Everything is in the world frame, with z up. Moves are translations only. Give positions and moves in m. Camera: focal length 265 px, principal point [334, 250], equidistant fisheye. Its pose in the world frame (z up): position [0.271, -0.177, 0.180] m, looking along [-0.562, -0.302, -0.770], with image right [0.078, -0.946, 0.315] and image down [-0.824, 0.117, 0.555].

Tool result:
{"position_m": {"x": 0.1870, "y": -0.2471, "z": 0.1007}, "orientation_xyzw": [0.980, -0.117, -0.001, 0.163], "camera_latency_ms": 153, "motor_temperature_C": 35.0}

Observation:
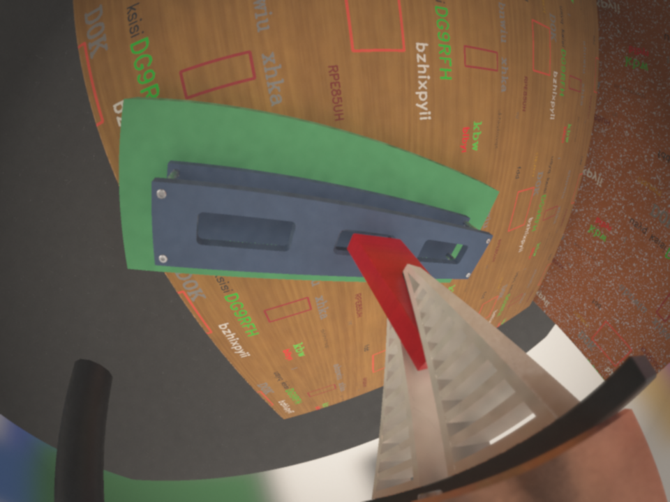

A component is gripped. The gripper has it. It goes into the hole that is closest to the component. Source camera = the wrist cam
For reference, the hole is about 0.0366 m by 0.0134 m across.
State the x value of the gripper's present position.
0.1870
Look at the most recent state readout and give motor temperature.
35.0 C
